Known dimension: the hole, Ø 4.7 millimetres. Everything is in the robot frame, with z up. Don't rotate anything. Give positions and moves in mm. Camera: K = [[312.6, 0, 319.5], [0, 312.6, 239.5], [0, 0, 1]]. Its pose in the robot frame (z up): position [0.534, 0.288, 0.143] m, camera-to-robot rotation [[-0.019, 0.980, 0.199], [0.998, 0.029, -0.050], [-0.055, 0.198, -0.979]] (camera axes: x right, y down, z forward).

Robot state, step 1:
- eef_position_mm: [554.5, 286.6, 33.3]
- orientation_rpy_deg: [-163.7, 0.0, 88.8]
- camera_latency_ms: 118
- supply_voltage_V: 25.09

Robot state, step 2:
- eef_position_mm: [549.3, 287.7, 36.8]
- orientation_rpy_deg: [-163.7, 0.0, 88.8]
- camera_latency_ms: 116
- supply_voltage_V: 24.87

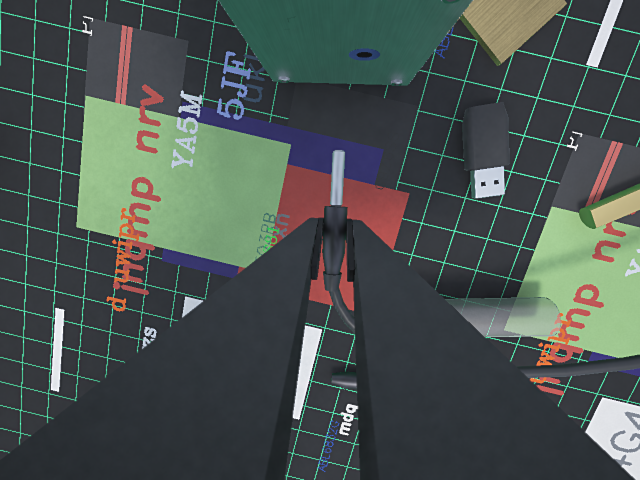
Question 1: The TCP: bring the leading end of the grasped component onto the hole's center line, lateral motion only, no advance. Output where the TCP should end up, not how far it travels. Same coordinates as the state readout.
[549.4, 293.8, 38.2]

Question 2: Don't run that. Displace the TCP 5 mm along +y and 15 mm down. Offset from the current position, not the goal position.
[0.0, 5.0, -15.0]
